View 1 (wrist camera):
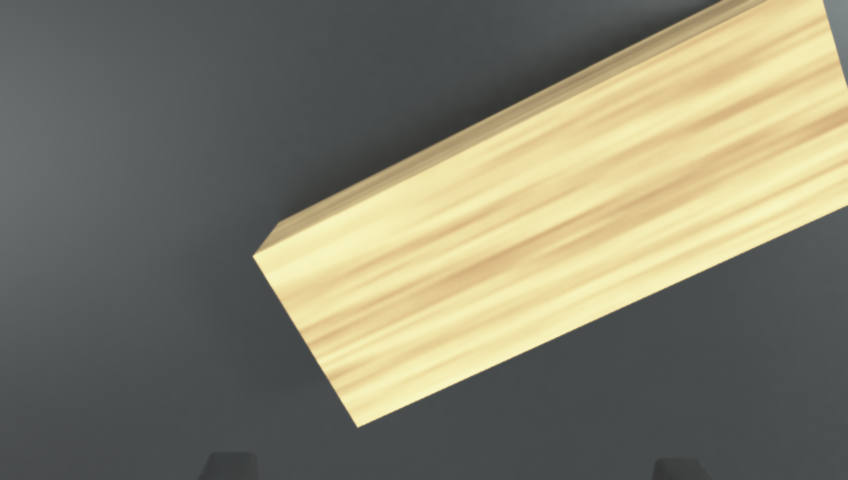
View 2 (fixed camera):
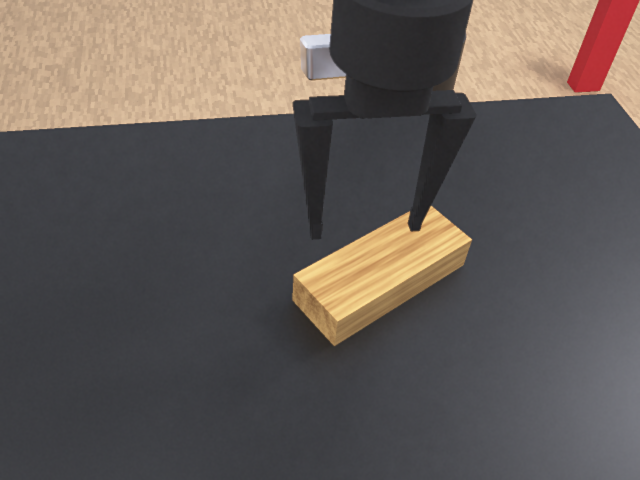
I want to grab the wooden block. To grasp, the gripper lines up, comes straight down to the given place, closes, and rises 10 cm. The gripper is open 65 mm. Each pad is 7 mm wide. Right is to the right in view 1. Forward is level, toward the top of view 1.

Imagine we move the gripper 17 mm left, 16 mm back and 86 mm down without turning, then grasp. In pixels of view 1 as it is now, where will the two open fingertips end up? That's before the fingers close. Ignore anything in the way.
[271, 336] and [484, 341]

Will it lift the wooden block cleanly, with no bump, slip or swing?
No.
